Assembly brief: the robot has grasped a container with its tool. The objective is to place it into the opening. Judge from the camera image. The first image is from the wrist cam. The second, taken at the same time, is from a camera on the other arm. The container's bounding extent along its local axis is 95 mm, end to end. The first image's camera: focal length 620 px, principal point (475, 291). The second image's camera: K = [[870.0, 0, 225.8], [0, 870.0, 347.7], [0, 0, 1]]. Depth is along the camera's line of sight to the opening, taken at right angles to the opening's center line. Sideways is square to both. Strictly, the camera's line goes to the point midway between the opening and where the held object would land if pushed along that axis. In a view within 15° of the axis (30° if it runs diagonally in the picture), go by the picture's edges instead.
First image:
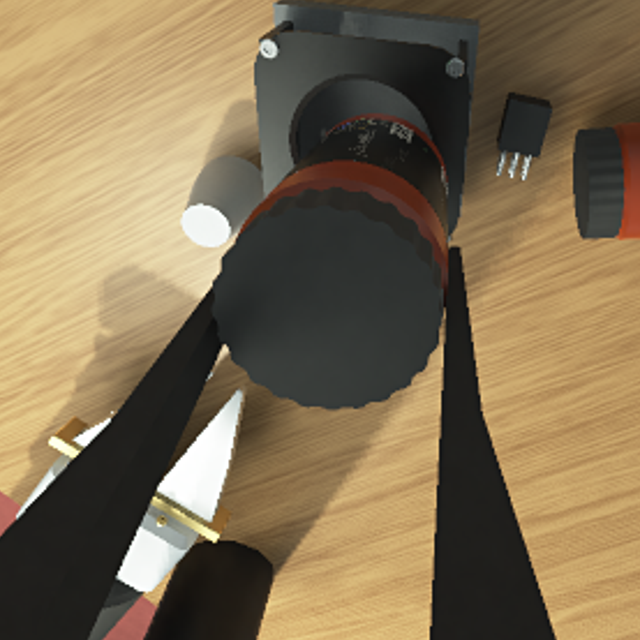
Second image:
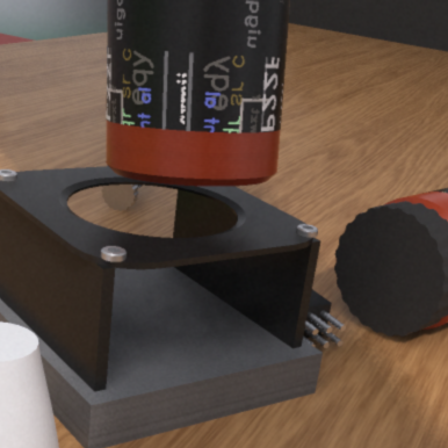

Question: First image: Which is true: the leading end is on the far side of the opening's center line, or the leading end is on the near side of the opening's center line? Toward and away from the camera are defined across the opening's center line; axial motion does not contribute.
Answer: Far side
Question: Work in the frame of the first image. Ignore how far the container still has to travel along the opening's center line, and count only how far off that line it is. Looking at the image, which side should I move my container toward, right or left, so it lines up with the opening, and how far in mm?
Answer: Left, 7.9 mm
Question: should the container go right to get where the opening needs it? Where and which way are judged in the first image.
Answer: no
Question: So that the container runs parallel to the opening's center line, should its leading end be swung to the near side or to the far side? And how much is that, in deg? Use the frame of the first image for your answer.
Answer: 8.6 degrees to the near side
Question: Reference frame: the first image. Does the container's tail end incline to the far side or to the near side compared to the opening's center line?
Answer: Near side
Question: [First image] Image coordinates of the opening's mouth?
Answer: (364, 149)
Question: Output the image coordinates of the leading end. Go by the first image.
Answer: (379, 181)
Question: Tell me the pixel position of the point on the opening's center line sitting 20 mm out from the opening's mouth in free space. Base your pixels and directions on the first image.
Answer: (354, 173)
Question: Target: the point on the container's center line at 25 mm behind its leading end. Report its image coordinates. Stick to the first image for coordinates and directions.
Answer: (371, 204)
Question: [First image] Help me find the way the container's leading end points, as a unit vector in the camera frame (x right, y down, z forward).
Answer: [-0.05, -0.41, 0.91]
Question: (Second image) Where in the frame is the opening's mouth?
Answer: (153, 204)
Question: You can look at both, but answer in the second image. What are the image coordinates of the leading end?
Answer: (191, 174)
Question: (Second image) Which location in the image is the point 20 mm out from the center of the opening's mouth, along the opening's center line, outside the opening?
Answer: (161, 127)
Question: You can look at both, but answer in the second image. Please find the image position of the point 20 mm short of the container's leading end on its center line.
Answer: (195, 92)
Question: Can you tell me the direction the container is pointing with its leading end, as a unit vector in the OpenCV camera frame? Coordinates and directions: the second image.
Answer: [-0.06, 0.94, 0.32]
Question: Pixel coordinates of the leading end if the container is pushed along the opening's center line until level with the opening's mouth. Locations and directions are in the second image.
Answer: (187, 211)
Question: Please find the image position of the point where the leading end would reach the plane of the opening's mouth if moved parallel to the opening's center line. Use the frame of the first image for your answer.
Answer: (383, 170)
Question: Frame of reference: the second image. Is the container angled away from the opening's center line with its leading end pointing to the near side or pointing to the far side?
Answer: Near side
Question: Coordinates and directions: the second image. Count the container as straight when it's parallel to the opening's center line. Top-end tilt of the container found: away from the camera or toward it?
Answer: The top end is tilted 7.8° away from the camera.
